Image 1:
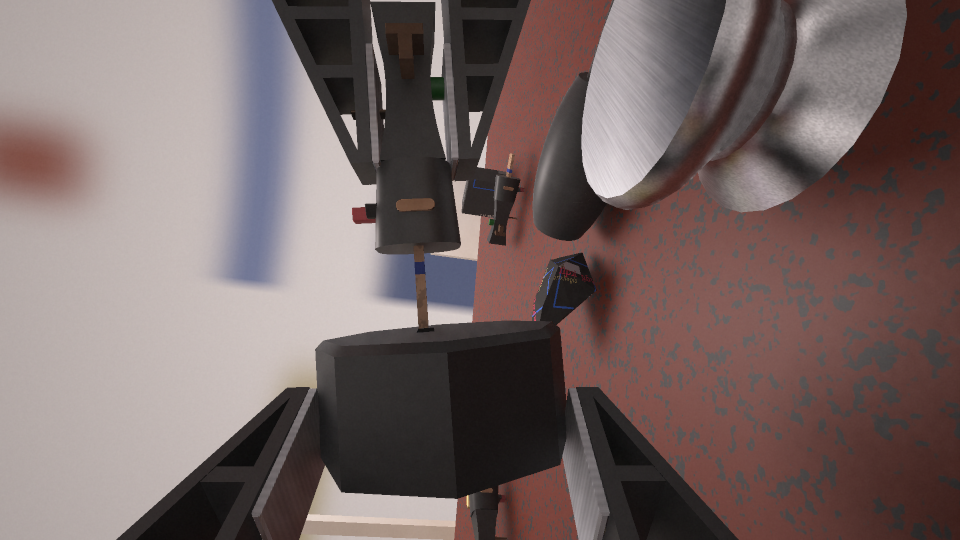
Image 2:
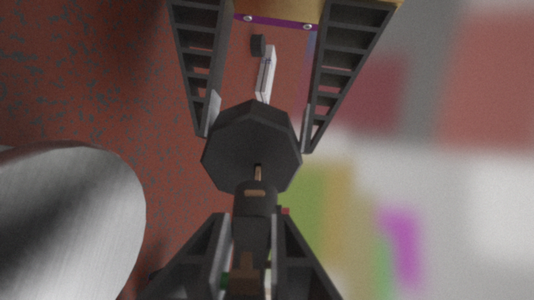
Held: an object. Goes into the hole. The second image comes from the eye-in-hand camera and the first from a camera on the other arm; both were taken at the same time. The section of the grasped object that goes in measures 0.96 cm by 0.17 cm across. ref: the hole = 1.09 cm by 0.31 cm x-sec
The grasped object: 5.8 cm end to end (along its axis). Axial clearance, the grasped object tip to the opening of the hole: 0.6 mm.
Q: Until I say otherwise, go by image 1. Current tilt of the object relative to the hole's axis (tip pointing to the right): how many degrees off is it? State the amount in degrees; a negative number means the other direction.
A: 0

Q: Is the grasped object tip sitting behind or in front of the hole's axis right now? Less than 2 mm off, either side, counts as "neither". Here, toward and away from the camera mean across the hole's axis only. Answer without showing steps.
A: neither

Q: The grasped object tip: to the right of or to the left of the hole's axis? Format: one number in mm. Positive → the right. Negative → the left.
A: -0.3

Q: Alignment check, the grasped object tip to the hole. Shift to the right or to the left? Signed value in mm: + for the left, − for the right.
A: -0.3
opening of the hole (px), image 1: (425, 329)
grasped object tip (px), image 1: (423, 326)
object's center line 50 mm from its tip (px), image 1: (407, 63)
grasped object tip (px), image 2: (258, 175)
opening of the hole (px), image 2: (257, 174)
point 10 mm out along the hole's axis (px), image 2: (256, 189)
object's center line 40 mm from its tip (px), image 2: (249, 263)
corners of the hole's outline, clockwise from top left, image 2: (253, 162), (261, 163), (261, 184), (254, 184)
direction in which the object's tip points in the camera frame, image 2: [0.03, -0.49, 0.87]
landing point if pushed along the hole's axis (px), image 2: (258, 174)
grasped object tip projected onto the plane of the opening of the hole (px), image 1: (424, 329)

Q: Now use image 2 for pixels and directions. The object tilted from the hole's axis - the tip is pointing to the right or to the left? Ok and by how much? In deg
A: 0°

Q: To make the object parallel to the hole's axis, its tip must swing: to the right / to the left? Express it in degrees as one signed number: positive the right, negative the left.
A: 0
